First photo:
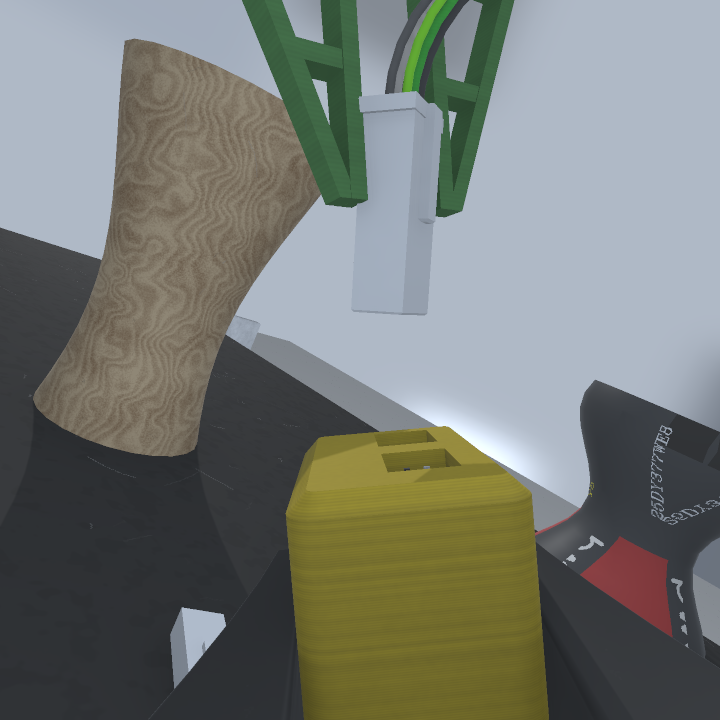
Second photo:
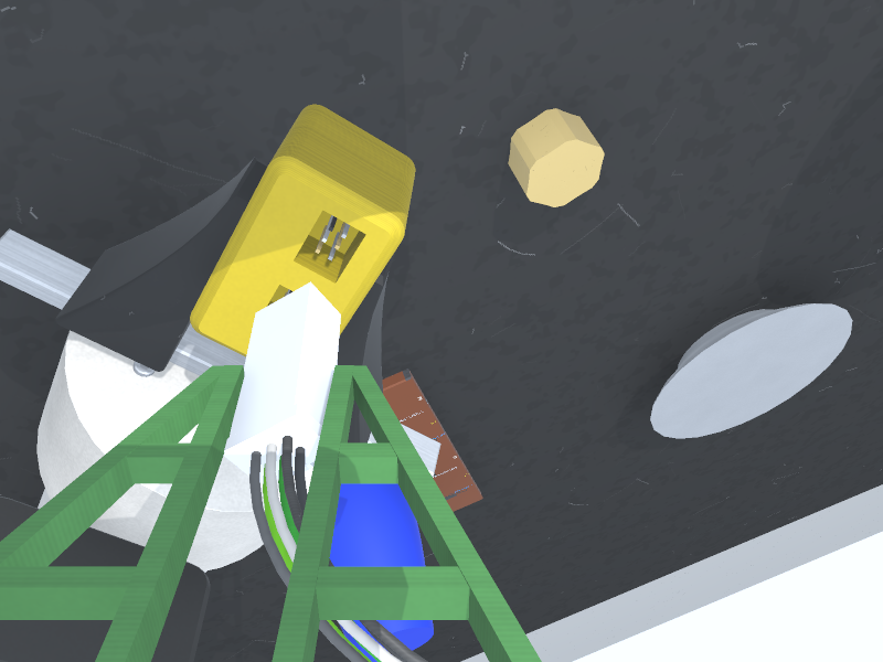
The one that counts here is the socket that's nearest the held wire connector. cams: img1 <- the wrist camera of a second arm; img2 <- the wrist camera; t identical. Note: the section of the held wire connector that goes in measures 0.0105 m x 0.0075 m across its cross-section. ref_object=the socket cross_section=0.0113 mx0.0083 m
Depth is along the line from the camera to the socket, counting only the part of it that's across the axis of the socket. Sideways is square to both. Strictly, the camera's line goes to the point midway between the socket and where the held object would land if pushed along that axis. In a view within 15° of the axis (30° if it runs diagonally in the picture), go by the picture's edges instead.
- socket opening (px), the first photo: (403, 437)
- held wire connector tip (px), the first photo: (390, 313)
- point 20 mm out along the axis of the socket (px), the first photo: (392, 302)
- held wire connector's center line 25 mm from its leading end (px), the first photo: (401, 133)
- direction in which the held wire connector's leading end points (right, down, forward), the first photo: [-0.06, 0.99, 0.09]
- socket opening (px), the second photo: (329, 247)
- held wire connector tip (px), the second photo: (298, 312)
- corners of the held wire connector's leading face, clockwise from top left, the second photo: (255, 311), (310, 280), (341, 313), (287, 342)
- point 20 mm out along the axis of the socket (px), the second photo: (308, 307)
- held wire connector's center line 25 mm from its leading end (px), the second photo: (281, 432)
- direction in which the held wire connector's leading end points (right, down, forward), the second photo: [-0.05, -0.64, 0.77]
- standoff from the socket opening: 18.3 mm
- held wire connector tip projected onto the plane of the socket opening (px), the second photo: (318, 257)
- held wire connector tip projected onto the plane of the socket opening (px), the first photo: (401, 441)

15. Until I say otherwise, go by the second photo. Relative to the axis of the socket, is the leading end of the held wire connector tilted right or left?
left

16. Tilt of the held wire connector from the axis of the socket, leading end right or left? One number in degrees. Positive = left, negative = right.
7

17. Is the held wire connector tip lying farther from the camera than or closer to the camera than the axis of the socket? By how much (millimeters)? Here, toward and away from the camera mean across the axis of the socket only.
farther, 2.6 mm

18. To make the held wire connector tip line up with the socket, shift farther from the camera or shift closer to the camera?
closer

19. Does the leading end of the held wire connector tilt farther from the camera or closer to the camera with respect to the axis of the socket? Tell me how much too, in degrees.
closer, 5°

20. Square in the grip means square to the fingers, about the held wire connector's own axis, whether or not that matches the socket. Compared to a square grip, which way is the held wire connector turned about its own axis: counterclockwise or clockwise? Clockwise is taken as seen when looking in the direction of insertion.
counterclockwise

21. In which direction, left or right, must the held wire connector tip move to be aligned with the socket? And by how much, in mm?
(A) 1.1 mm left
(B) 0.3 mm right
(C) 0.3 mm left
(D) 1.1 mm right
D

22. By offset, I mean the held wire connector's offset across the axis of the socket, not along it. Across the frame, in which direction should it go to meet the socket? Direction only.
right

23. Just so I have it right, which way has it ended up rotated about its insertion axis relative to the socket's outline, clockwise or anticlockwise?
Clockwise

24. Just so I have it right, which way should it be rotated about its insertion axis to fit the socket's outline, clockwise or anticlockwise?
Anticlockwise

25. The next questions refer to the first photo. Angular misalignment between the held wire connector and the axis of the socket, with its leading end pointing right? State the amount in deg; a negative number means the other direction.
-8

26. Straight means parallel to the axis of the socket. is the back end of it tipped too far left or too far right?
right

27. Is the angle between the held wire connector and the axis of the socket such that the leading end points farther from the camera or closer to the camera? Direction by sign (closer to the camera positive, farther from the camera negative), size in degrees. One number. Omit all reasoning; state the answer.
-3

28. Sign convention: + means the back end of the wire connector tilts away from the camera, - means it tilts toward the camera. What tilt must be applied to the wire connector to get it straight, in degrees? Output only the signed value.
+3
